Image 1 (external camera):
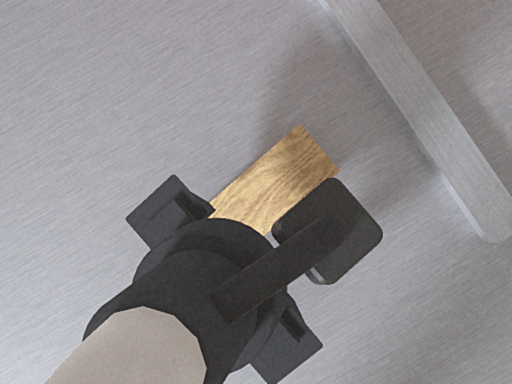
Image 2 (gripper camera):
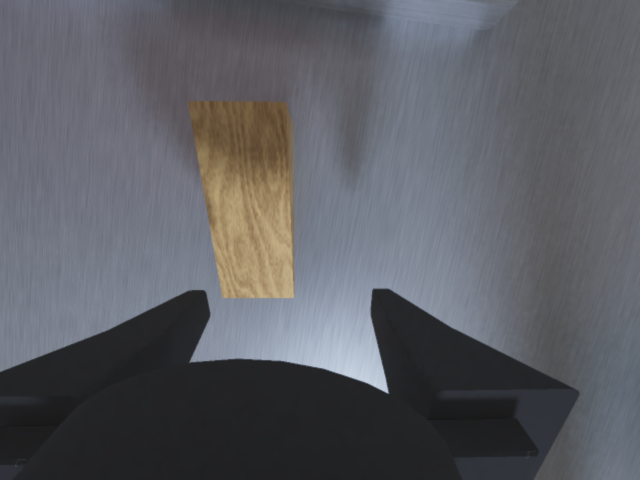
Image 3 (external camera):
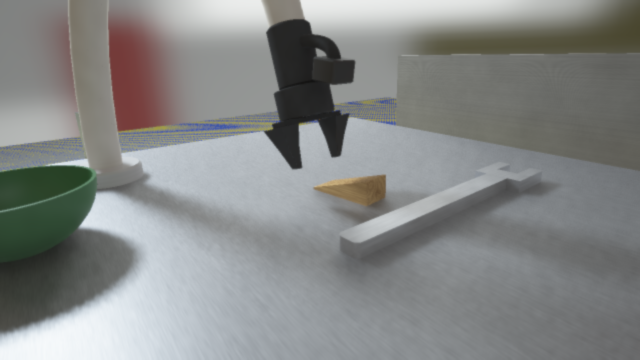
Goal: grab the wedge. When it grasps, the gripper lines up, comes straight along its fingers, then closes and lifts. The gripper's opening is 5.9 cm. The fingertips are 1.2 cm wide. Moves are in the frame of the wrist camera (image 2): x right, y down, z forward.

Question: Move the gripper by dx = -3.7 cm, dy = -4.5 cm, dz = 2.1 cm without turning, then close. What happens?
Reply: A finger hits the wedge on the way in.

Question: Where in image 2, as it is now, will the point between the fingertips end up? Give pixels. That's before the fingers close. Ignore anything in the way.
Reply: (212, 190)

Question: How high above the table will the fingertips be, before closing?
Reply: 0.9 cm

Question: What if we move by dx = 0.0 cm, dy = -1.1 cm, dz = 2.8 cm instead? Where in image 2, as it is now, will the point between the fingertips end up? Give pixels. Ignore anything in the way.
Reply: (296, 264)

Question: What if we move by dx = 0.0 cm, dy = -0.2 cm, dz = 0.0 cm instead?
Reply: (290, 296)
